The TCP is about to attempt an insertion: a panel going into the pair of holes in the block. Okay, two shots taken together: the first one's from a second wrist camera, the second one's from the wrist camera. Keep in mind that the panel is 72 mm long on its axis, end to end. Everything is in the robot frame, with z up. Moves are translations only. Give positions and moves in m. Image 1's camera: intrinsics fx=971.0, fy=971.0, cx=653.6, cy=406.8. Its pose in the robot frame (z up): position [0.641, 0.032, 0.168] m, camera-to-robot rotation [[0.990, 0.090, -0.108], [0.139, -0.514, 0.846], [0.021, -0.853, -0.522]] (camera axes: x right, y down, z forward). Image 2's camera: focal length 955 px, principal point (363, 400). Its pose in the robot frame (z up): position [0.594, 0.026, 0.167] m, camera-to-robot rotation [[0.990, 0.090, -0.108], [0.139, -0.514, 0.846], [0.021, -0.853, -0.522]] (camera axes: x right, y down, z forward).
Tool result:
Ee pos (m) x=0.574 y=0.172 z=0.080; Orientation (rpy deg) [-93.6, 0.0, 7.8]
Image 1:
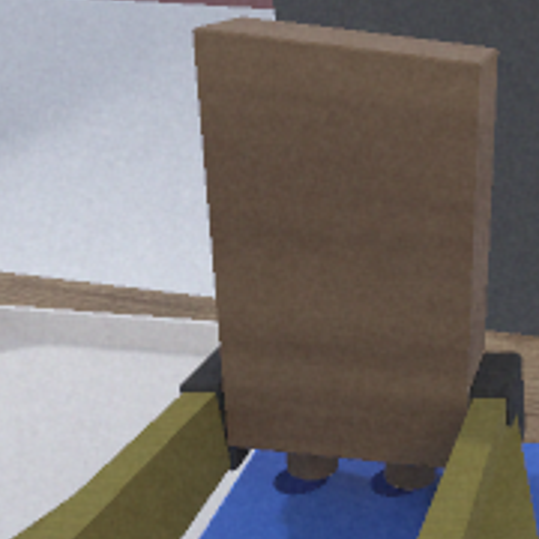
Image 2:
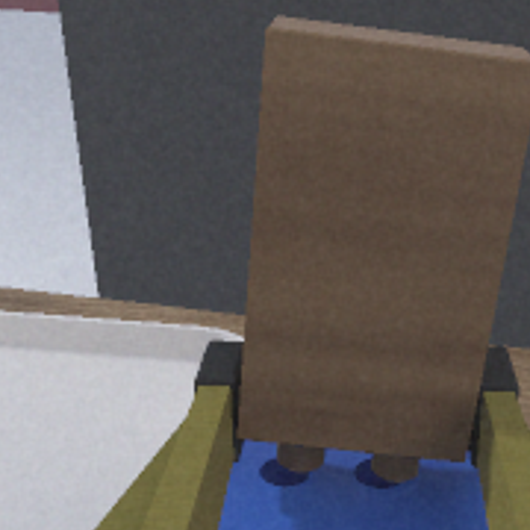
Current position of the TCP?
x=0.574 y=0.172 z=0.080
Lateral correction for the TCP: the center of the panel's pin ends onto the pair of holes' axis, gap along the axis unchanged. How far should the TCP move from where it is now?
x=-0.002 y=0.000 z=0.000
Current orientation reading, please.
[-93.6, 0.0, 7.8]
